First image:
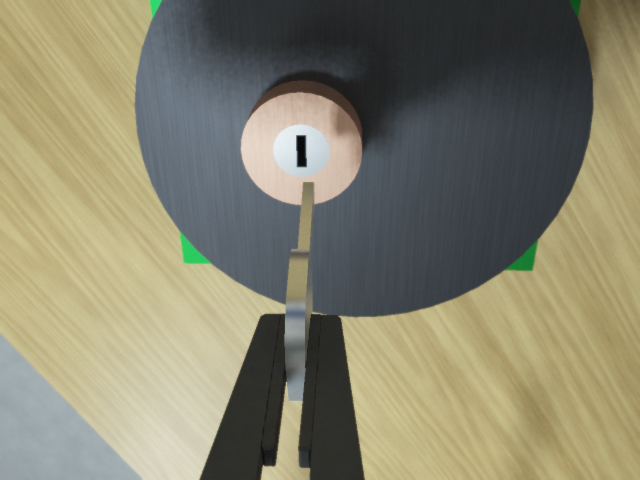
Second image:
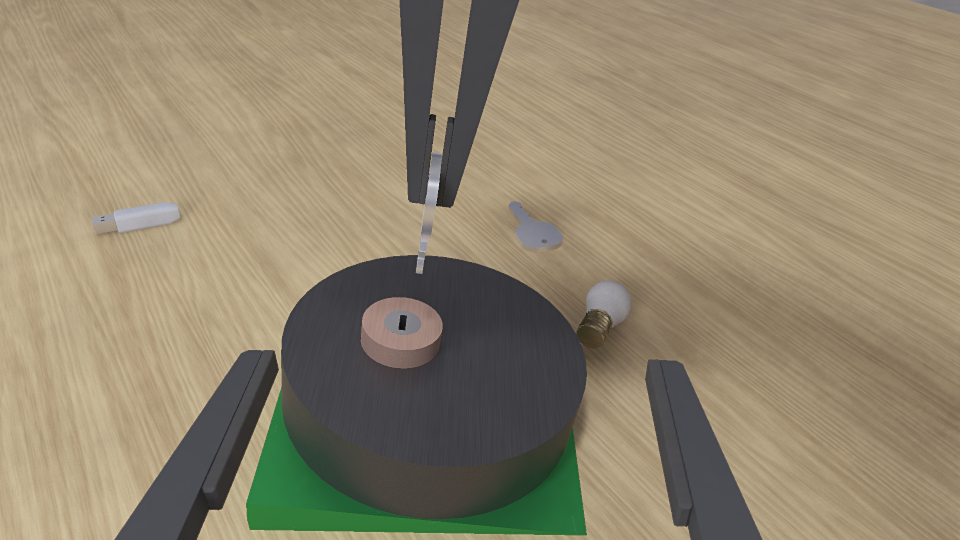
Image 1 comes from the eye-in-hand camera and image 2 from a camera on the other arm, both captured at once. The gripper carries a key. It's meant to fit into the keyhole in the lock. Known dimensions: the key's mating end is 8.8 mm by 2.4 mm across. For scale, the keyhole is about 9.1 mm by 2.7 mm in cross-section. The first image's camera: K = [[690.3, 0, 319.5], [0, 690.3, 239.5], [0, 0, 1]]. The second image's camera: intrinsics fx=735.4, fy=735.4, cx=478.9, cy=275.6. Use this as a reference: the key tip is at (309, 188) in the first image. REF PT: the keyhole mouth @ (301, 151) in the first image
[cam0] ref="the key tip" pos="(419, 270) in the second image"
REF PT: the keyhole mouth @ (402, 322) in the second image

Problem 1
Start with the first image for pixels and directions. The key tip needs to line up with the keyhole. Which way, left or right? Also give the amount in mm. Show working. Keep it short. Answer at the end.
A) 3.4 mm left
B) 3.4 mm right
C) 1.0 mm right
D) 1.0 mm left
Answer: Tip at (309, 188), keyhole at (301, 151)
Gap along the axis ≈ 24.9 mm
Pushed straight in, it lands at (315, 145)
Its miss has a component of 13.1 px right
Scale that way ≈ 3.84 px/mm
Offset = 13.1 / 3.84 = 3.4 mm
=> A
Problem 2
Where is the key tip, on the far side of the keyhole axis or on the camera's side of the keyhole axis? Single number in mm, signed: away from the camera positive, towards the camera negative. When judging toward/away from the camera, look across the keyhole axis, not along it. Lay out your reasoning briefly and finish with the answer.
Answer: The first image: tip at (309, 188), keyhole at (301, 151)
The second image: tip at (419, 270), keyhole at (402, 322)
Let g be the gap along the axis, d the offset away from the first image's camera, and s the offset to the right in the first image
s ≈ 3.4 mm
In the first image it looks 8.0 mm out along the axis: 0.4 g + 0.91 d - 0.02 s = 8.0
In the second image it looks 20.0 mm out along the axis: 0.76 g - 0.64 d - 0.11 s = 20.0
Solving: g = 25.0 mm, d = -2.1 mm
=> -2.1
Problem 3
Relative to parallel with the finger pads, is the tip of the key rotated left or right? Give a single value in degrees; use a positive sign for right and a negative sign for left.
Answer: -1
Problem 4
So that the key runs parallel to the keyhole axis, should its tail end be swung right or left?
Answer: Left
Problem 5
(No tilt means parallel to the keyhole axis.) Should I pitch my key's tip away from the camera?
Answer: Yes.
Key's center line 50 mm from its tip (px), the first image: (297, 369)
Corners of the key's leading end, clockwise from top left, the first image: (304, 184), (314, 184), (314, 192), (304, 192)
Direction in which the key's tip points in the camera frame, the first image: [0.03, -0.69, 0.72]
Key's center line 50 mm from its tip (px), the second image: (434, 172)
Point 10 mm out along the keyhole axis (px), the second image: (405, 303)
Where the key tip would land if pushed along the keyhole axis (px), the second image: (412, 321)
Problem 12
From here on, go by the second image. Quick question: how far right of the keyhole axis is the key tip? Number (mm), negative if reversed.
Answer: 3.7
